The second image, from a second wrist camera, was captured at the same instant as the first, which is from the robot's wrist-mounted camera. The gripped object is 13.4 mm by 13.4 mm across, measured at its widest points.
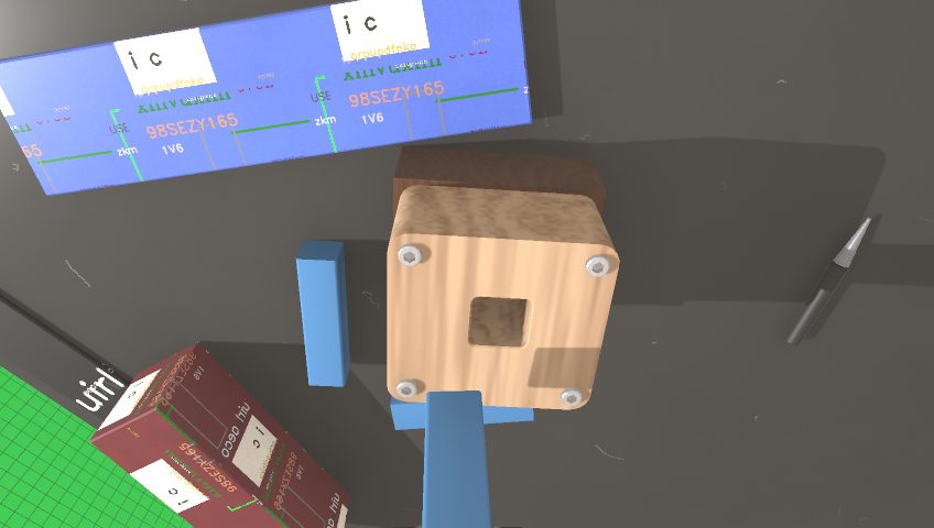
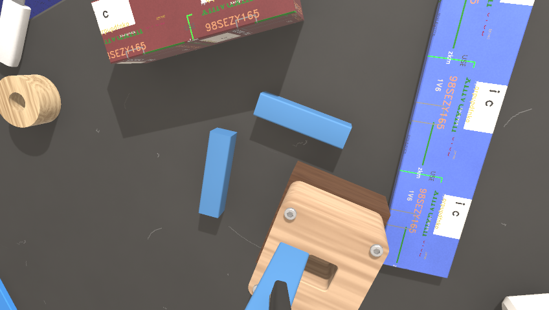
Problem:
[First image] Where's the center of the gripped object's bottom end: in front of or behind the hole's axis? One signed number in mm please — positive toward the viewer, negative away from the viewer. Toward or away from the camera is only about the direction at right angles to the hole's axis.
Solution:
-14
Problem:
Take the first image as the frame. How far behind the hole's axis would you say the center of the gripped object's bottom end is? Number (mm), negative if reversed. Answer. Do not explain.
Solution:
14
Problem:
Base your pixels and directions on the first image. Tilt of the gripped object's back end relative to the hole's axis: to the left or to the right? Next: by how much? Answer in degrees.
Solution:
2 degrees right
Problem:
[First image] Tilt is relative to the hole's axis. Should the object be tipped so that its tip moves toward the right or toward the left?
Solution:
Its tip should move toward the right.
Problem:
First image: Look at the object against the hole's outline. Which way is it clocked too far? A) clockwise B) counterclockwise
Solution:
B
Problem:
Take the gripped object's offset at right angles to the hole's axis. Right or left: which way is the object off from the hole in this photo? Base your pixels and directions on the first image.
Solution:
It's off to the left.
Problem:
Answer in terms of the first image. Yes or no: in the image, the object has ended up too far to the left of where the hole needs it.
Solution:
Yes
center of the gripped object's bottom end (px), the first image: [454, 410]
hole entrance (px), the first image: [500, 323]
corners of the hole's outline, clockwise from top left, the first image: [472, 297], [533, 300], [526, 348], [468, 345]
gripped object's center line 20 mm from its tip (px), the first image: [455, 479]
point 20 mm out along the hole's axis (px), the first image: [504, 374]
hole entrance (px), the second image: [317, 273]
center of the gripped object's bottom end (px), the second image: [290, 260]
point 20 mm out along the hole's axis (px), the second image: [313, 300]
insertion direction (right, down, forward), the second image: [0.19, -0.25, 0.95]
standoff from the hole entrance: 16 mm
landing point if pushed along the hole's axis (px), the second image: [295, 242]
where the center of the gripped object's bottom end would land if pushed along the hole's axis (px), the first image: [455, 368]
